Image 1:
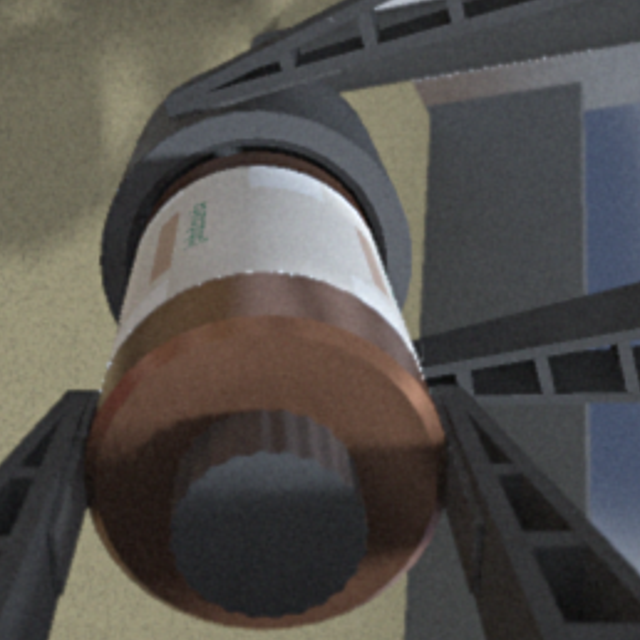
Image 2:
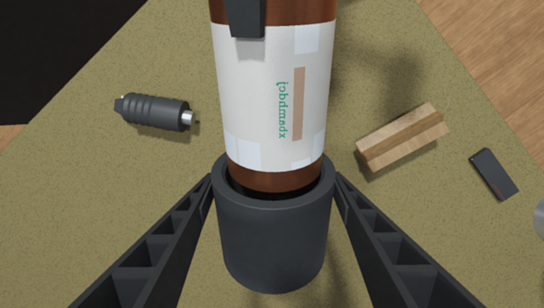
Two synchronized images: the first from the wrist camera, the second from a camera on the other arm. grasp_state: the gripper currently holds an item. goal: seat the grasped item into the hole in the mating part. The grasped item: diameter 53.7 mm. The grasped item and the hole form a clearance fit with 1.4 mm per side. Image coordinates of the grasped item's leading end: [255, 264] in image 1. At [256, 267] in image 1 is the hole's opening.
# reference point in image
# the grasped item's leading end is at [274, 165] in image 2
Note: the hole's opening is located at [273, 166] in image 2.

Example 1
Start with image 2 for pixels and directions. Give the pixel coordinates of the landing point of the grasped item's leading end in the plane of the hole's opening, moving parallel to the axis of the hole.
[274, 167]

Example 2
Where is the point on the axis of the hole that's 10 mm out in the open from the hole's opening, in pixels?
[273, 152]

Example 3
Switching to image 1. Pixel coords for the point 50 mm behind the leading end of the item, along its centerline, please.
[260, 356]

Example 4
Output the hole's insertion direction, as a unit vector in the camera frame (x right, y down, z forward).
[0.00, -0.38, 0.93]

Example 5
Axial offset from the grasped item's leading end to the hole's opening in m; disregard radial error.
0.0012 m

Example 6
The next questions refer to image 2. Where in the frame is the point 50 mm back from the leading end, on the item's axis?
[273, 80]

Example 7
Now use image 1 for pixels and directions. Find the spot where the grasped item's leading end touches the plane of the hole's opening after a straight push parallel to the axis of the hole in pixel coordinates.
[255, 262]

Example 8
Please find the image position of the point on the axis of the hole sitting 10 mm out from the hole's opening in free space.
[256, 282]

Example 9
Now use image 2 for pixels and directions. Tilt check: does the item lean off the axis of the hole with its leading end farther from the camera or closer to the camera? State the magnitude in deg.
farther, 1°

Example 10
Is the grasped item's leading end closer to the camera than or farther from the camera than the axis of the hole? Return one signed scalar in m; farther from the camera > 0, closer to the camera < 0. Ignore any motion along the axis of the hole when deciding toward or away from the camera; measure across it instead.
-0.0003

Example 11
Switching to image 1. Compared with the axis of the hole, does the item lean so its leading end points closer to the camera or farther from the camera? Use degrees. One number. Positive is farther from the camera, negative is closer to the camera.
0

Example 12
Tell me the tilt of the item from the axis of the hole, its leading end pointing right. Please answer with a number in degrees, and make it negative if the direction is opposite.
-1
